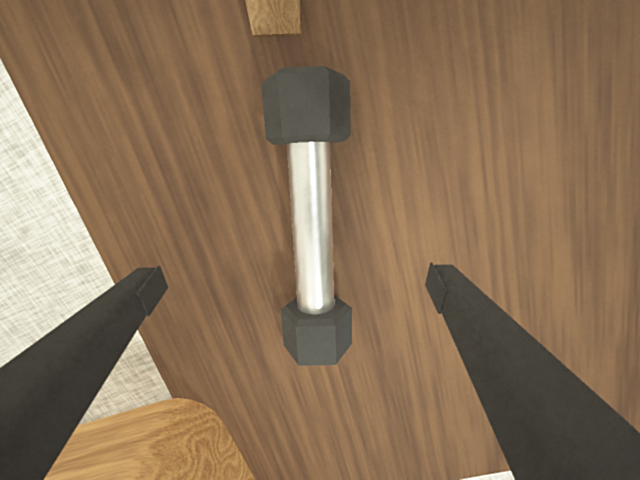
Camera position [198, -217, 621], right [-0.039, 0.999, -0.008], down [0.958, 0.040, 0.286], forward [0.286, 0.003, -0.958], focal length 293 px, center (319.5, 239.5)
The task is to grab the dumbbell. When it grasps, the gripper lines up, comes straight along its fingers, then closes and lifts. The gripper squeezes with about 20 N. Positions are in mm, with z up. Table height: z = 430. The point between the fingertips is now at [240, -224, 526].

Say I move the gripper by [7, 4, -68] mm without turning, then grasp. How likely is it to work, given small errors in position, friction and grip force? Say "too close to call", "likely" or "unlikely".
too close to call

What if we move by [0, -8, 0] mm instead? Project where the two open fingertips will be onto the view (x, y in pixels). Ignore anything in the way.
[141, 275] and [403, 273]

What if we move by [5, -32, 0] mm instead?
[76, 286] and [334, 283]

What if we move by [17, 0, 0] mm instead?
[170, 319] and [420, 317]

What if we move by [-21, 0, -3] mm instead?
[162, 217] and [433, 214]

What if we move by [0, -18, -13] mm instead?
[136, 261] and [370, 259]

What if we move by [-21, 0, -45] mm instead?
[208, 198] and [401, 196]

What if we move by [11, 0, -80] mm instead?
[232, 240] and [380, 238]

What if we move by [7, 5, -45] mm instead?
[222, 254] and [405, 252]
